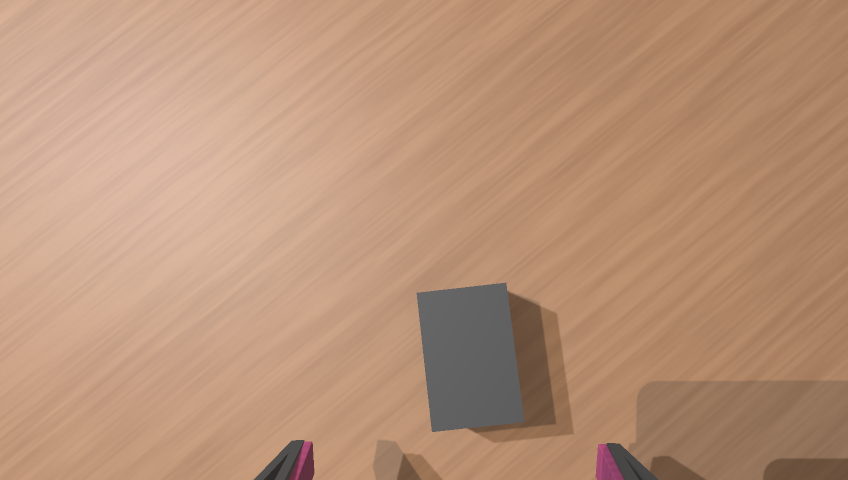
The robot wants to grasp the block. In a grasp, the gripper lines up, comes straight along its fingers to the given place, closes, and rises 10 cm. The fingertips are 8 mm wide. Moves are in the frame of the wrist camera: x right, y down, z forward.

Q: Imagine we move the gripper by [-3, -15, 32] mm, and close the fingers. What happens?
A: It's held firmly, and lifts cleanly.
